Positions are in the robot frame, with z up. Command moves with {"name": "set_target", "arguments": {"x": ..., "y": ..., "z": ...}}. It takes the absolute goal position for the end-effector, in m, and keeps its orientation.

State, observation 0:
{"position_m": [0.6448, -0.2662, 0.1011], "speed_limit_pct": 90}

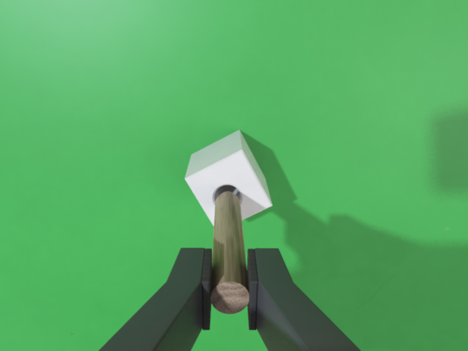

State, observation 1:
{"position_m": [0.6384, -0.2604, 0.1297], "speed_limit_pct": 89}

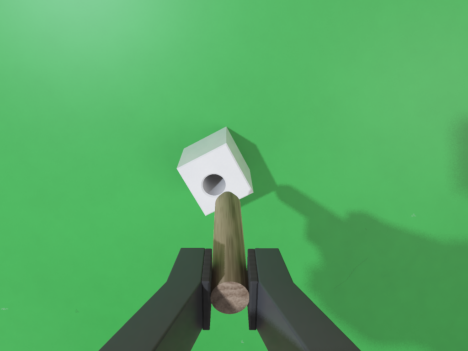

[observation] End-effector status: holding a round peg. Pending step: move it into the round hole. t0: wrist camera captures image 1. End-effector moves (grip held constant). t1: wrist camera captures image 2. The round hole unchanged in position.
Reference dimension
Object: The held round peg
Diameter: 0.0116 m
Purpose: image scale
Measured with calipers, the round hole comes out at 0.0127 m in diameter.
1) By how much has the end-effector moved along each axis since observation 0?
[-0.0064, 0.0058, 0.0286]
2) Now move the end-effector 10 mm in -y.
{"name": "set_target", "arguments": {"x": 0.6384, "y": -0.2704, "z": 0.1297}}
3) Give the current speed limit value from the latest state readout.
89%
